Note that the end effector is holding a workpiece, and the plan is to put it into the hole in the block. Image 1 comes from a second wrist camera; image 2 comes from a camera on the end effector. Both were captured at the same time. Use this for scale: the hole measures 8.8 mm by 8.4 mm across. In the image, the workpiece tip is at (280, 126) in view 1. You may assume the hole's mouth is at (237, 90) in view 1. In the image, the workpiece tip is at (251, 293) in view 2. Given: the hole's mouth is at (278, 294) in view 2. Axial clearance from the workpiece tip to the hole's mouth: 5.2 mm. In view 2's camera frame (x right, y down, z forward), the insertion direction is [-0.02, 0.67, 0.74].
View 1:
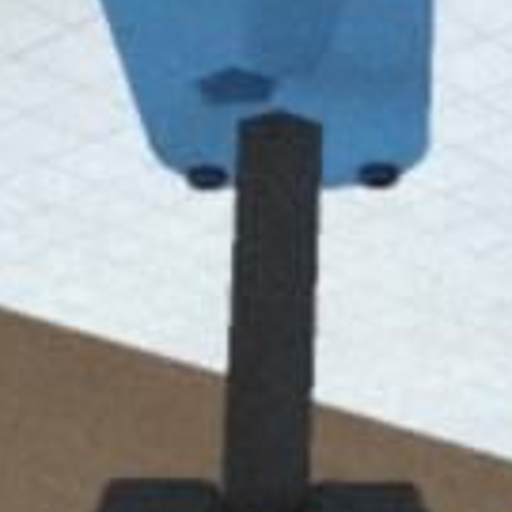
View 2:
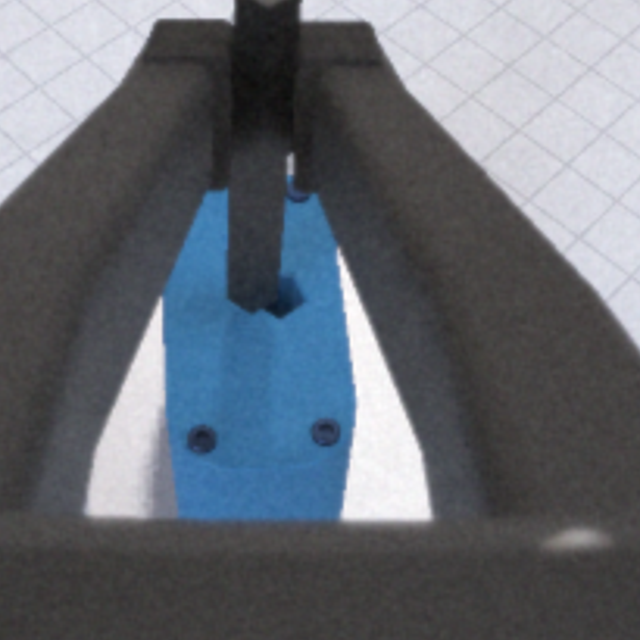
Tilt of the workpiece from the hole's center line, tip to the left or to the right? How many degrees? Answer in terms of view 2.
Left, 1.6°
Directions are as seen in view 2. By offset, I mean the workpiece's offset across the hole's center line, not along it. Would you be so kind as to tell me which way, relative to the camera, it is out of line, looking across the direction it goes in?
Toward the camera
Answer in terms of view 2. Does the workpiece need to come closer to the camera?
No.
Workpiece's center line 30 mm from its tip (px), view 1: (268, 429)
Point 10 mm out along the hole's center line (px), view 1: (235, 186)
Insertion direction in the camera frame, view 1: [0.01, -0.99, 0.16]
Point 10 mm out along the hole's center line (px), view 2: (279, 259)
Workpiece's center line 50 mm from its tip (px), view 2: (263, 78)
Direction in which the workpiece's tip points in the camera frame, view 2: [-0.05, 0.67, 0.74]
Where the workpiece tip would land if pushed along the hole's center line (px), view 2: (251, 310)
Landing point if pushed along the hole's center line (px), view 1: (281, 76)
